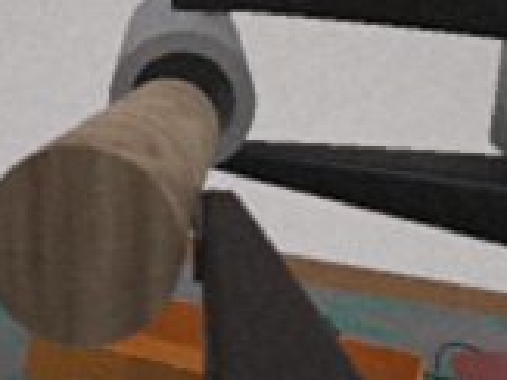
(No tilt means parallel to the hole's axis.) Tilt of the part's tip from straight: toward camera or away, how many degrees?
Away, 11°
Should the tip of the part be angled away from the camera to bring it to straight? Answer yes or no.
no
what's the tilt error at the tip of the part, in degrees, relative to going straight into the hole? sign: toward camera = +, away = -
-11°
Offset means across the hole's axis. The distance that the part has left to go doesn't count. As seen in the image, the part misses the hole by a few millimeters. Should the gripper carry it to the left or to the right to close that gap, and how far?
To the right, 4.0 mm
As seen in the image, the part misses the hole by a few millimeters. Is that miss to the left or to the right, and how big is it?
To the left, 4.0 mm
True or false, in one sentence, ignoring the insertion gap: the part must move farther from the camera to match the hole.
False, it must not move farther from the camera.
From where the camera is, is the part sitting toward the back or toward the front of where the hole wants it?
back
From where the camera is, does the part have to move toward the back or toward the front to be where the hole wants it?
front
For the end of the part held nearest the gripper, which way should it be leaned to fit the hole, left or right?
right
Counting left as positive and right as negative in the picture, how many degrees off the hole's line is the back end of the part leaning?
5°
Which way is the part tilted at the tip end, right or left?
Right
